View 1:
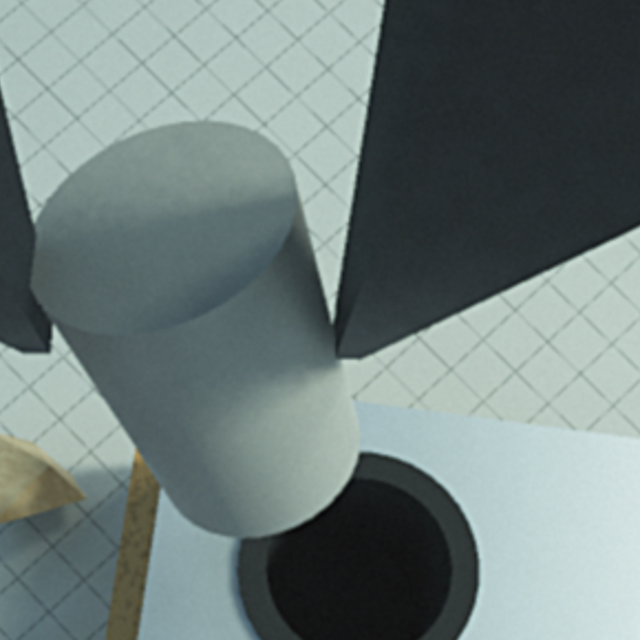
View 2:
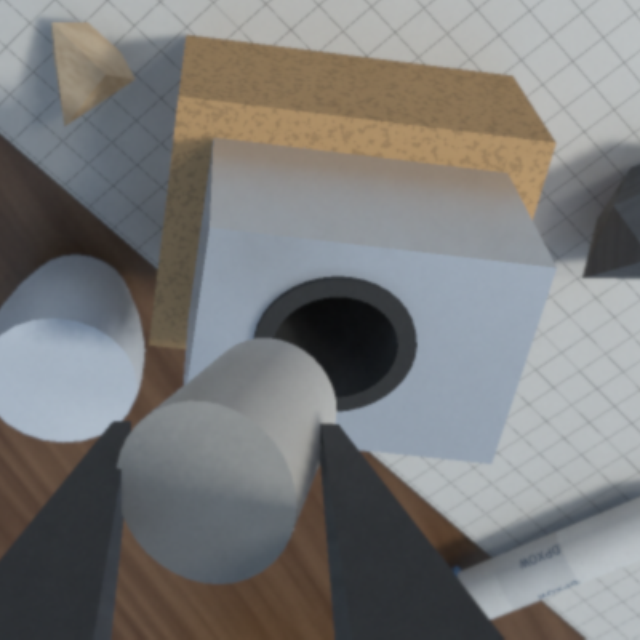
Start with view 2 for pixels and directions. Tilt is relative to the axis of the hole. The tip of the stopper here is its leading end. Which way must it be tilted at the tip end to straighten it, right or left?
left

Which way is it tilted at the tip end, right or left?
right

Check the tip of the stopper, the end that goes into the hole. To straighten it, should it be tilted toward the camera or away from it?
Toward the camera

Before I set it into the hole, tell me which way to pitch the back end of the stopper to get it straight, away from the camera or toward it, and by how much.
Away from the camera by 22°

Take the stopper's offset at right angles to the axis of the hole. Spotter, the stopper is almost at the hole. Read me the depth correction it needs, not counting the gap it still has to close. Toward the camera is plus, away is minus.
-9.5 mm

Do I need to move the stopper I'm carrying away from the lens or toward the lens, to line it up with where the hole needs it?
I need to move it away from the lens.

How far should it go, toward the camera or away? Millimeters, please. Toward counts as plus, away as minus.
-9.5 mm

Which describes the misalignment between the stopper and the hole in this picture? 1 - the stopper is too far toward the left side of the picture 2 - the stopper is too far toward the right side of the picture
1

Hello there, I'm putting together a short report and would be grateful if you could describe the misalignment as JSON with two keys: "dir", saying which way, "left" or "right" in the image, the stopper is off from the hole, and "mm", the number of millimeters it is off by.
{"dir": "left", "mm": 12.6}

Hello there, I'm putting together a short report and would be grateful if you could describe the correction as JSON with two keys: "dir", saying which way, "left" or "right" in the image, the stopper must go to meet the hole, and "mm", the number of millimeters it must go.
{"dir": "right", "mm": 12.6}
